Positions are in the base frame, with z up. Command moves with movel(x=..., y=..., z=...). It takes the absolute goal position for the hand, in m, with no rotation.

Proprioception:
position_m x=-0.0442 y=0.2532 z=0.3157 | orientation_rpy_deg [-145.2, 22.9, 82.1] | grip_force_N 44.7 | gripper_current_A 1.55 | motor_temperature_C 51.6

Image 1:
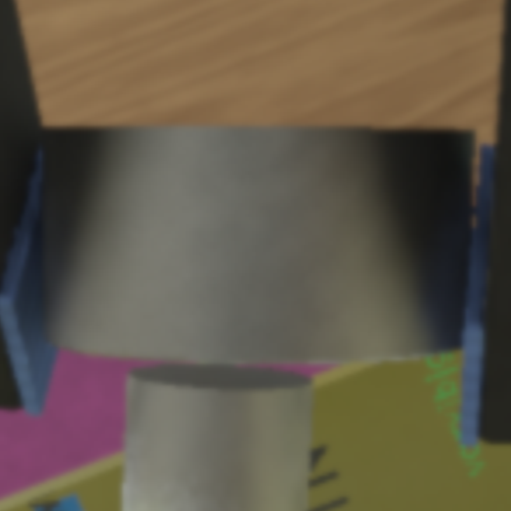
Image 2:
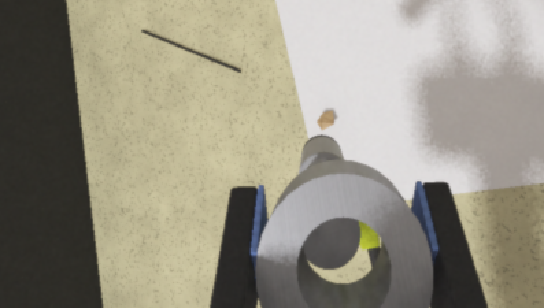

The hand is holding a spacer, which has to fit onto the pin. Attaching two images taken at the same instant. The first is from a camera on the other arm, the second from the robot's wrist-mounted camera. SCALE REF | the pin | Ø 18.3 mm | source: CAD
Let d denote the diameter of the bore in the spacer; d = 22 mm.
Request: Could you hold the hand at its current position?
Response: movel(x=-0.0442, y=0.2532, z=0.3157)
